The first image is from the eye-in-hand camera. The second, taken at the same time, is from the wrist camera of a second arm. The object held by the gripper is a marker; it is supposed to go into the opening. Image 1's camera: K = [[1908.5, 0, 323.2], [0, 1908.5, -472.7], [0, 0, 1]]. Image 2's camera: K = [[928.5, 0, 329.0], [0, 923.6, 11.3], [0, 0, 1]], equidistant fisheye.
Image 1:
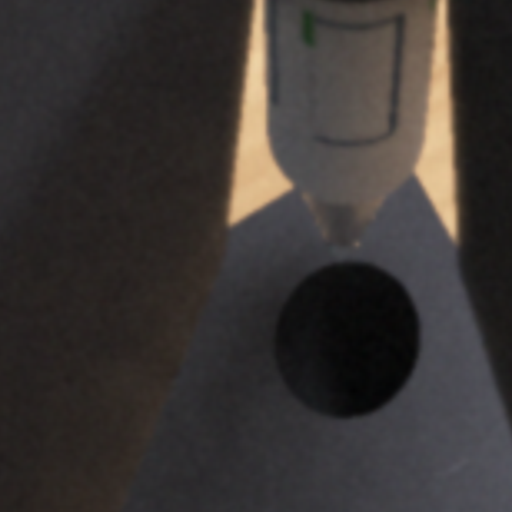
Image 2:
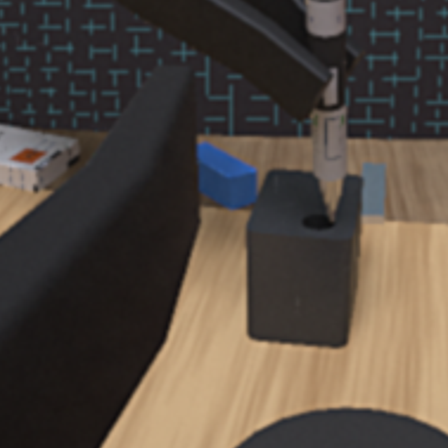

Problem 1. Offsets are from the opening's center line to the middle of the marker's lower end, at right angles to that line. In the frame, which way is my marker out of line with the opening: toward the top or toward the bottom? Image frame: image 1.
top

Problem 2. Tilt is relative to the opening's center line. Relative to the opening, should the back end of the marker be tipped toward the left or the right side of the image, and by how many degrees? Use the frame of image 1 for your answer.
Toward the left side, 13 degrees

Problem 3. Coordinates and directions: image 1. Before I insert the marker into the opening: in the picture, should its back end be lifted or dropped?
Dropped

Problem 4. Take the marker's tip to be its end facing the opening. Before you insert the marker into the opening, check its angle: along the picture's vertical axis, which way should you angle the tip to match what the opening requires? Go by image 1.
Up
